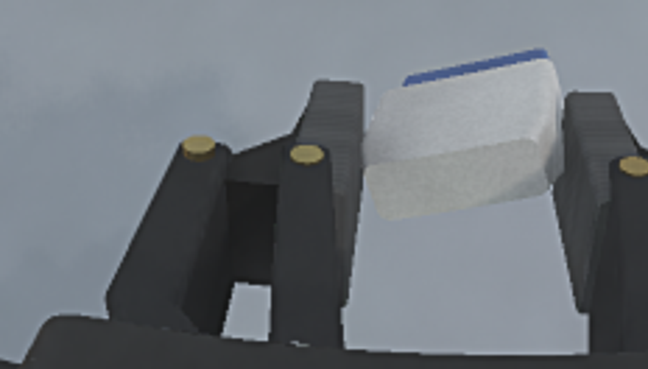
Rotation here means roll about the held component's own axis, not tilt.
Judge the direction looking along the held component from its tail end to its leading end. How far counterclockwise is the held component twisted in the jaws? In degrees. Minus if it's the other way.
+19
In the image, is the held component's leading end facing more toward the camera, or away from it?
Away
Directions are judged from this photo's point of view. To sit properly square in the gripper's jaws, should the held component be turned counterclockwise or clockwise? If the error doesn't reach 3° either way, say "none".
Clockwise
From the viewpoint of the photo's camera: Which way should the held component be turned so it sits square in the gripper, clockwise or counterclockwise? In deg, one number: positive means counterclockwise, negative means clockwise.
-19
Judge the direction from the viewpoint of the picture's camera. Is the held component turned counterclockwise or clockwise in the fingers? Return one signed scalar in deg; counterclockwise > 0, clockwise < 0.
+19
